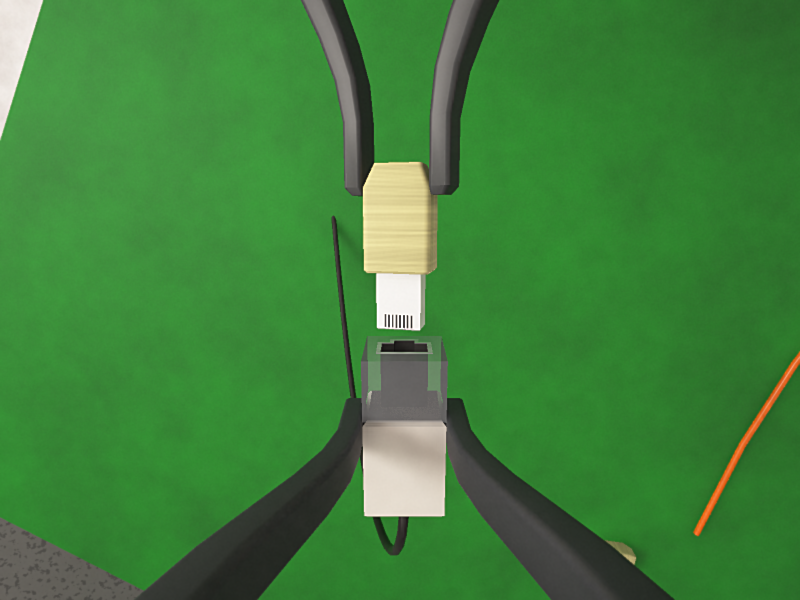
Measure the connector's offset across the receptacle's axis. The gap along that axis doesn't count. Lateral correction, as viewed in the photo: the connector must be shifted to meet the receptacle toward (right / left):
Right

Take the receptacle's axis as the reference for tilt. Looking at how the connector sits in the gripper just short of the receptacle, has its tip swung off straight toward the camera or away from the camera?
Its tip has swung 3° toward the camera.

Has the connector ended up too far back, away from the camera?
Yes

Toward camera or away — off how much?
5 mm away from the camera.

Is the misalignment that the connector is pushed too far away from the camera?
Yes
